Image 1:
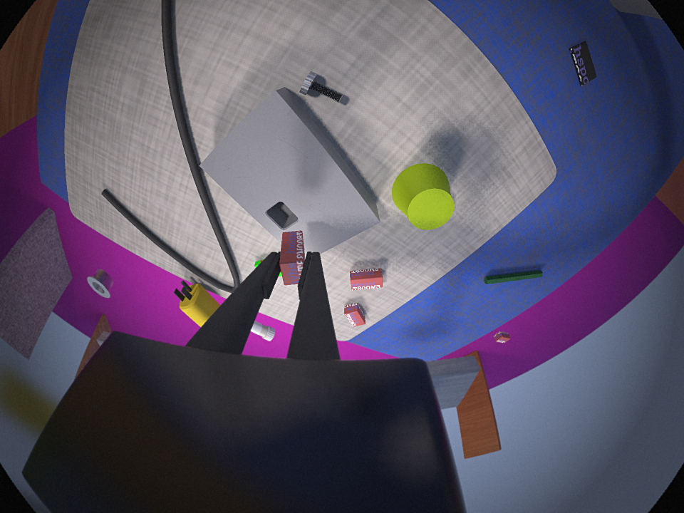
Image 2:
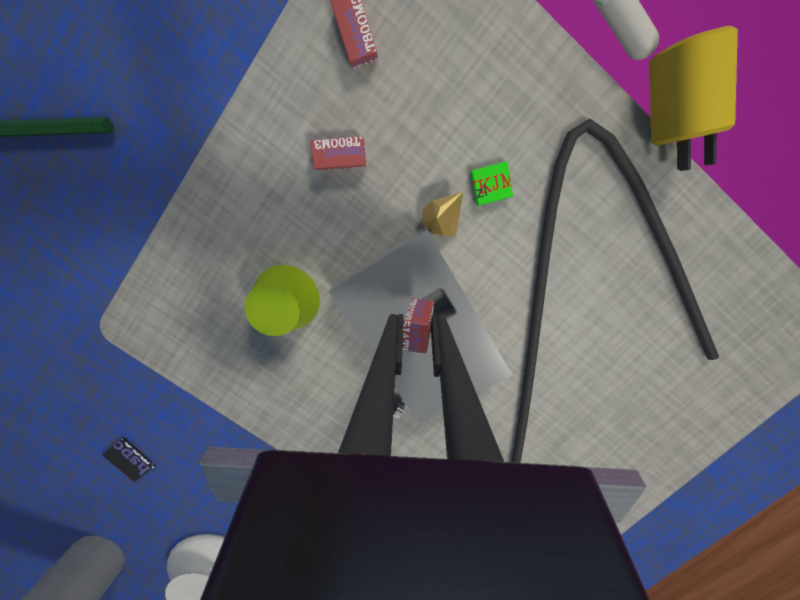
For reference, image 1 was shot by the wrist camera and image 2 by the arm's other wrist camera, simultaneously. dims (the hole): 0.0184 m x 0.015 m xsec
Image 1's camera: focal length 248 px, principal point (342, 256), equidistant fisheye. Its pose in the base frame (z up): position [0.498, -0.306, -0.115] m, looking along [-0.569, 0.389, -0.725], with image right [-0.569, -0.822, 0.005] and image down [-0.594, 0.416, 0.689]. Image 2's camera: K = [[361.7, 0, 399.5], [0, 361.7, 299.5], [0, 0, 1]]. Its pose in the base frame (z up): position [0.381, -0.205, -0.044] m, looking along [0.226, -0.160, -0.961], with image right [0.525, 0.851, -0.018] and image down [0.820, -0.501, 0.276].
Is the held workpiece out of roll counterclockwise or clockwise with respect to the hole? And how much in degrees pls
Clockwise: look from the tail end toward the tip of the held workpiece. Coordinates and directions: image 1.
Clockwise, 34.7°

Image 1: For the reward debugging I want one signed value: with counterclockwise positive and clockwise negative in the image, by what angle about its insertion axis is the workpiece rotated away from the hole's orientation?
-34.7°

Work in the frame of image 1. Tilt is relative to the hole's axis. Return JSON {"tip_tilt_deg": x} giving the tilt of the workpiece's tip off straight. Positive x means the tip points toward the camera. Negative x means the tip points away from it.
{"tip_tilt_deg": -8.5}

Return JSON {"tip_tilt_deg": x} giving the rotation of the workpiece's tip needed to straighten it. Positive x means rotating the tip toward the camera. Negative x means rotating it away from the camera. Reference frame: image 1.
{"tip_tilt_deg": 8.5}

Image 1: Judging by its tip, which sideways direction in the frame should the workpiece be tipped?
Right

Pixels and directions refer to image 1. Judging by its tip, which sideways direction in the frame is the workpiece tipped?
Left

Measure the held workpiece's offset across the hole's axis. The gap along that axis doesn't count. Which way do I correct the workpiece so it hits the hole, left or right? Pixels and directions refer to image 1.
left

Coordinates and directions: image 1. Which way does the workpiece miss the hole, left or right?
right
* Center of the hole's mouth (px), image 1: (282, 216)
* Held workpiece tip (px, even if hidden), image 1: (293, 241)
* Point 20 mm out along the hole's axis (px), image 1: (276, 234)
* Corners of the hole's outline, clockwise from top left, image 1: (264, 212), (280, 200), (299, 219), (283, 230)
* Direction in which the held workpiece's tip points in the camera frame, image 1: [-0.14, -0.60, 0.79]
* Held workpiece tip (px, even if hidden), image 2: (421, 312)
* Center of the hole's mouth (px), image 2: (438, 306)
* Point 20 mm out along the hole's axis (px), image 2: (441, 317)
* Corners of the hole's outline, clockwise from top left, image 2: (419, 300), (441, 287), (456, 313), (435, 325)
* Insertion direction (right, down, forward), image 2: [0.02, -0.28, 0.96]
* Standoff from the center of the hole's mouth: 22.8 mm
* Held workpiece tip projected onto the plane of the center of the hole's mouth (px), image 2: (420, 300)
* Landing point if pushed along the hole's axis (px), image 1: (298, 219)
